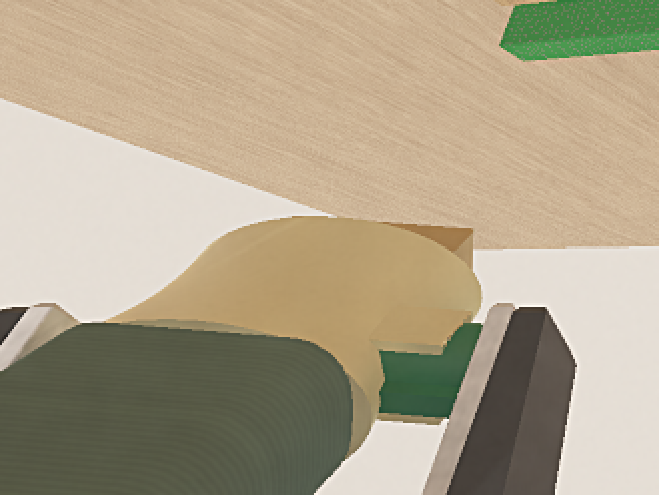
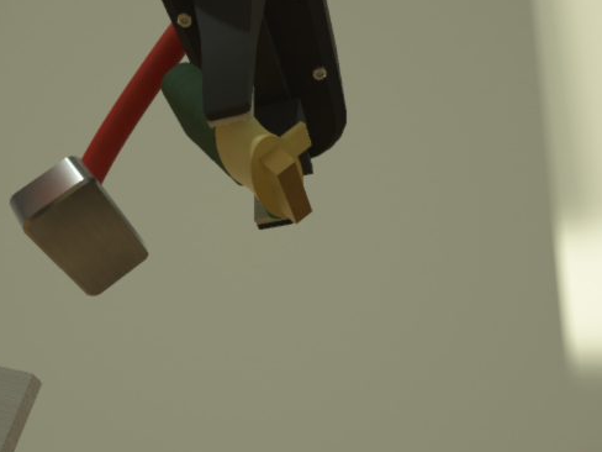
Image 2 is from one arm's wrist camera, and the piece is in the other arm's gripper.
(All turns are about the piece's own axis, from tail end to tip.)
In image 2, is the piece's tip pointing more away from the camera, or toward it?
toward

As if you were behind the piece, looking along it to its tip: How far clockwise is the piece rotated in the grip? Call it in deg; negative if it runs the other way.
+2

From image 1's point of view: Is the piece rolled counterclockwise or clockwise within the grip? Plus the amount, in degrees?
clockwise, 2 degrees

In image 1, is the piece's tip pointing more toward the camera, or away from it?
away
